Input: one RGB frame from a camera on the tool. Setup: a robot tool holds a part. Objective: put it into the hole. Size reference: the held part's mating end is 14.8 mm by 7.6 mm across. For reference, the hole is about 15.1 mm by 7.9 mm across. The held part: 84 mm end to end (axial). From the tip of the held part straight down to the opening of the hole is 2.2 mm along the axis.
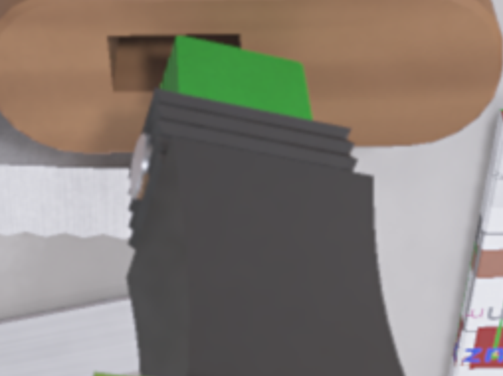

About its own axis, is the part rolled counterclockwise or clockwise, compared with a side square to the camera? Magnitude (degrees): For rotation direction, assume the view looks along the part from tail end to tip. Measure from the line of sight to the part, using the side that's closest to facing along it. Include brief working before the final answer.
Across its tip, its midline runs from [170, 61] to [288, 86]
Square to the camera, that would run from [169, 80] to [291, 68]
So it's rolled about 21° clockwise
So: clockwise, 21°

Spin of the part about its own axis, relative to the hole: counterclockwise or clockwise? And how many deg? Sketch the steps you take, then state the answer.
Across its tip, its midline runs from [170, 61] to [288, 86]
Matched to the hole, that would run from [168, 77] to [292, 71]
So it's rolled about 18° clockwise
So: clockwise, 18°

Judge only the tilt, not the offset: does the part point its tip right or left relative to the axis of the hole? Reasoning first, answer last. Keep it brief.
Tip at [230, 74]
30 mm back along its center line: [249, 257]
If it were straight, that would be at [233, 257]
The difference has a component of 16.5 px right
At about 10.37 px/mm, that's 16.5 / 10.37 = 1.6 mm
Its tail end leans asin(1.6 / 30) = 3° that way, so its tip points left
So: left

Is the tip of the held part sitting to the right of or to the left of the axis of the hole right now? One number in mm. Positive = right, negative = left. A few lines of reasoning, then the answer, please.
Tip at [230, 74], hole at [175, 63]
Gap along the axis ≈ 2.2 mm
Pushed straight in, it lands at [230, 62]
Its miss has a component of 54.6 px right
Scale that way ≈ 8.69 px/mm
Offset = 54.6 / 8.69 = 6.3 mm
So: 6.3
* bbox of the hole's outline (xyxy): [106, 33, 242, 92]
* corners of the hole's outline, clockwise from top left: [106, 35], [240, 33], [242, 89], [113, 92]
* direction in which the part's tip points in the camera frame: [-0.10, -0.69, 0.72]
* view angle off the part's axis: 36°
